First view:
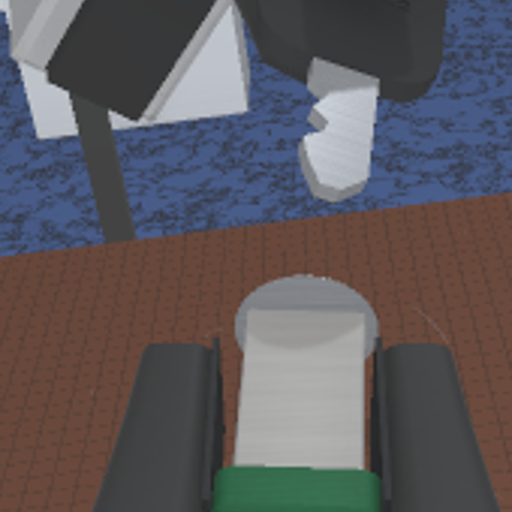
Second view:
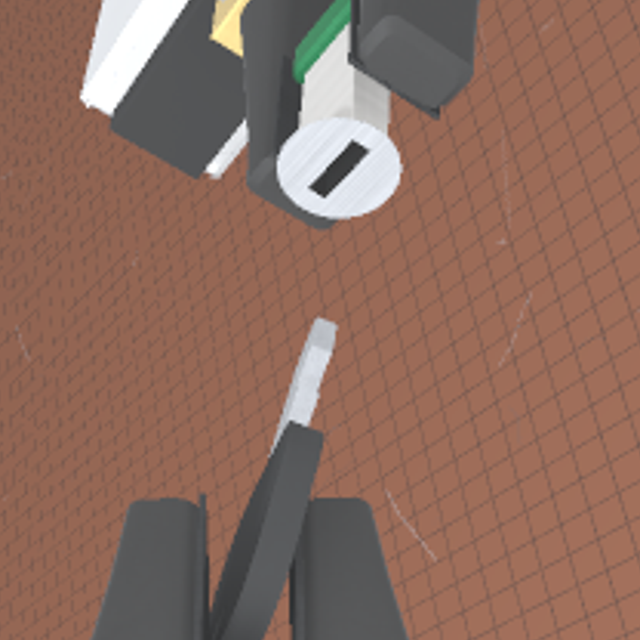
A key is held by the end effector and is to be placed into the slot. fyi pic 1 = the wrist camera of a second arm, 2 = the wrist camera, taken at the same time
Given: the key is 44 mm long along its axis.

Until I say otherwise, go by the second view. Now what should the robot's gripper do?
Swing the key's rear end 9° to the right, pivoting on its leading end. Twist it 18° clockwise, as seen from its rear end. Move the key 0.17 cm nearer to the camera. Then push it straight in.
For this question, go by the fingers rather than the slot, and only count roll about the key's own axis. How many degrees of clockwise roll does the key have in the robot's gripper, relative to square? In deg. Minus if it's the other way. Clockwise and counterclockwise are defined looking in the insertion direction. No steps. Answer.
16
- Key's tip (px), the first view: (327, 193)
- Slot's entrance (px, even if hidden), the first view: (306, 331)
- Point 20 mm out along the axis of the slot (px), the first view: (312, 206)
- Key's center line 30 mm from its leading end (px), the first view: (350, 22)
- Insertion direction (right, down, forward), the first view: [-0.04, 0.75, -0.66]
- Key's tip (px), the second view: (323, 328)
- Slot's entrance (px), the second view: (338, 169)
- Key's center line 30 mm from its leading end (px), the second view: (258, 549)
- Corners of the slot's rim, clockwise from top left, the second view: (352, 139), (370, 150), (325, 198), (307, 188)
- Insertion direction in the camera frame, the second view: [0.11, -0.84, 0.53]
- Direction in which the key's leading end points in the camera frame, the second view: [0.26, -0.81, 0.52]
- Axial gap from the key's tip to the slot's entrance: 2.35 cm
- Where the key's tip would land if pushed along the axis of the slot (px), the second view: (335, 181)
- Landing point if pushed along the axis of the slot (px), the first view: (321, 336)
